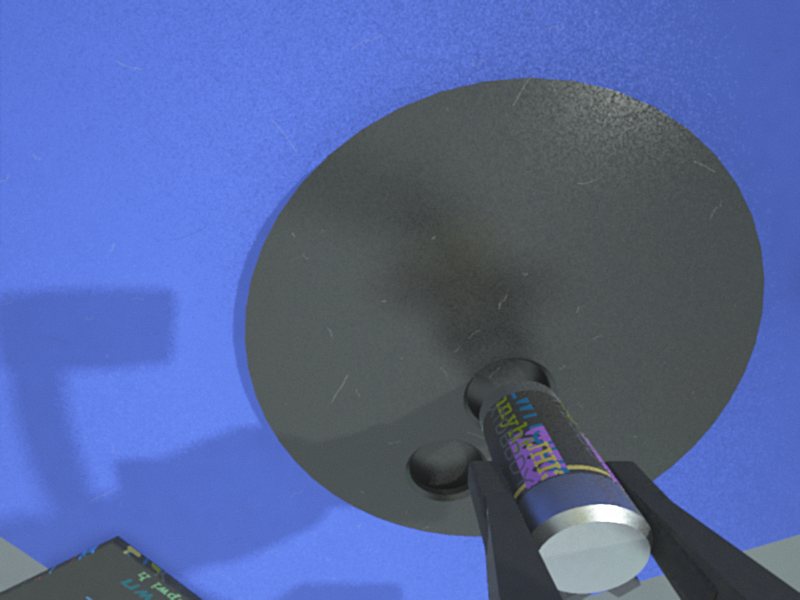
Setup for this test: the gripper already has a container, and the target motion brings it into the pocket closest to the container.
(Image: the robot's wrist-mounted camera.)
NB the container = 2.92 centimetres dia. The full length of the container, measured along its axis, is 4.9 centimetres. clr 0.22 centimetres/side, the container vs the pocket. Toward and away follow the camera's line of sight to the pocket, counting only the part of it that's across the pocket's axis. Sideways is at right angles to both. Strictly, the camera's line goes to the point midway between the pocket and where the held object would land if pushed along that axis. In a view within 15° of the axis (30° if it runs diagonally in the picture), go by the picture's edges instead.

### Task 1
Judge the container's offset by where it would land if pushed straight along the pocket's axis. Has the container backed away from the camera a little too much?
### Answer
No
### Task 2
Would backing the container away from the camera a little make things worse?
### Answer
No
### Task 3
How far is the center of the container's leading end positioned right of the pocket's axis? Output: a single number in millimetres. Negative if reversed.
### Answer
+1
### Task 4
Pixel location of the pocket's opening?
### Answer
[509, 398]
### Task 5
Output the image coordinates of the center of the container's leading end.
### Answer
[517, 410]
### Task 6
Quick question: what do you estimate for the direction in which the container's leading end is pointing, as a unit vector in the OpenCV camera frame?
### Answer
[0.01, -0.35, 0.94]
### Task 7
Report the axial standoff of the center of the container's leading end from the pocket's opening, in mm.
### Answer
9 mm
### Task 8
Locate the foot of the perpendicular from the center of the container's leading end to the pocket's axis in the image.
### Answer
[517, 413]
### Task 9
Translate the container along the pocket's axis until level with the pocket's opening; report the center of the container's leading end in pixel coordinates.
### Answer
[510, 395]
